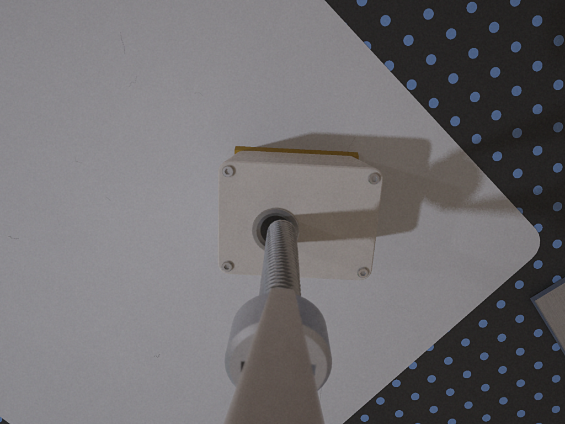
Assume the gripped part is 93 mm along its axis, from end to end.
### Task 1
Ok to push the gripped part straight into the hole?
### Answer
No. Swing the gripped part's rear end 6 degrees toward the camera, pivoting on its tip. Move the gripped part 3 mm left. Then guide it straight in.
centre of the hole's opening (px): [275, 231]
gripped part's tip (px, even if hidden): [281, 232]
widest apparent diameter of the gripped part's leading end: 27 px
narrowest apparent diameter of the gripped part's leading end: 25 px
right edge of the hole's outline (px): [291, 232]
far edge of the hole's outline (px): [275, 246]
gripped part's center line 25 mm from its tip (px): [281, 254]
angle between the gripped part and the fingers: 5 degrees
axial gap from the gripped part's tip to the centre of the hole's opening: 3 mm
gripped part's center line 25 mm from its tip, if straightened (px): [281, 249]
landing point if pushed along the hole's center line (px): [281, 231]
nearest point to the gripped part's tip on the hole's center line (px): [275, 233]
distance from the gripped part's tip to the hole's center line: 3 mm
